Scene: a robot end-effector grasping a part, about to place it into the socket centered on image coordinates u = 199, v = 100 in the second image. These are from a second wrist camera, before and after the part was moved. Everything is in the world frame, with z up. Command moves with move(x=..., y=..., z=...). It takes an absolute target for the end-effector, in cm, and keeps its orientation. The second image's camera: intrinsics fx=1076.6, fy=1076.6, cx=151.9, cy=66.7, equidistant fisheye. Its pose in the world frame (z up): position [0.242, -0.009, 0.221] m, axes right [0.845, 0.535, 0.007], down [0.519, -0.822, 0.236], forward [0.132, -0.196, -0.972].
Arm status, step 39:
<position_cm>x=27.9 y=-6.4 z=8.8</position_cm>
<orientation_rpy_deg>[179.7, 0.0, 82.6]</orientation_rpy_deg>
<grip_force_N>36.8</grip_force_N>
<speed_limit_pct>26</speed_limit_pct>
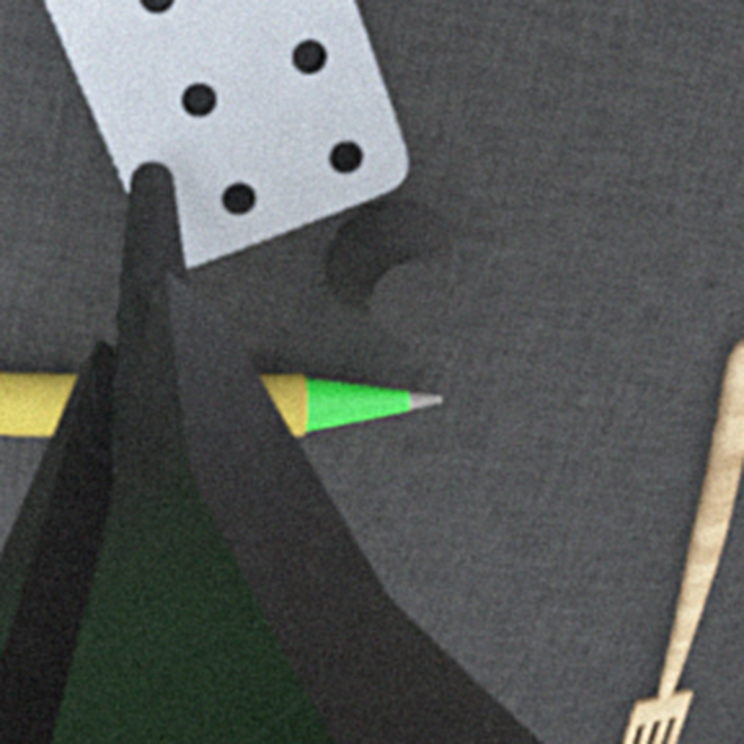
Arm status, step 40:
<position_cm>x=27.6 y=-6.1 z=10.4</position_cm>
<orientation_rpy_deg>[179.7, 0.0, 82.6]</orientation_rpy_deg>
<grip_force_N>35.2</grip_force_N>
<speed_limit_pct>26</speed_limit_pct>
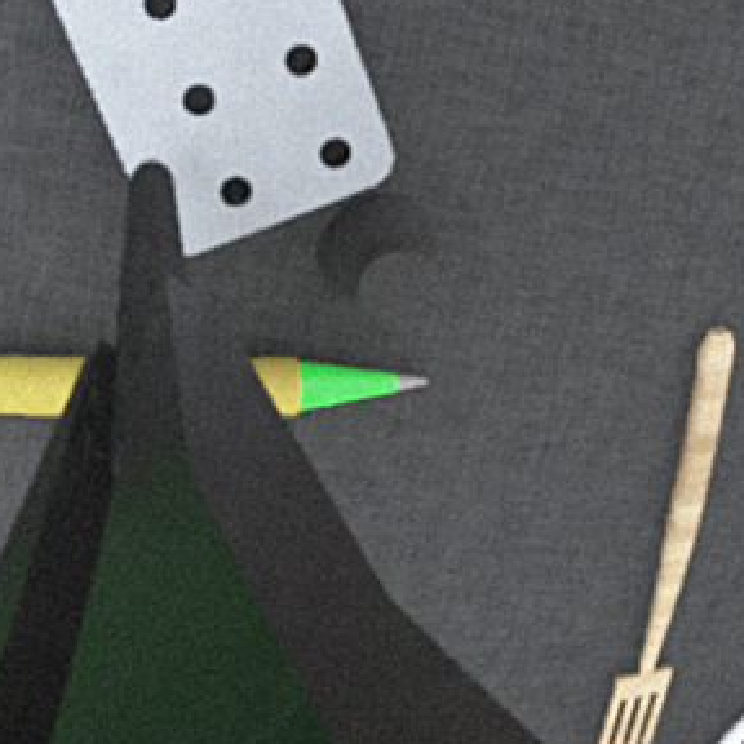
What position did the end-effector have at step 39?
x=27.9 y=-6.4 z=8.8
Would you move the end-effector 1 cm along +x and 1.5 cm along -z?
move(x=28.6, y=-6.1, z=8.9)
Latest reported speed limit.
26%
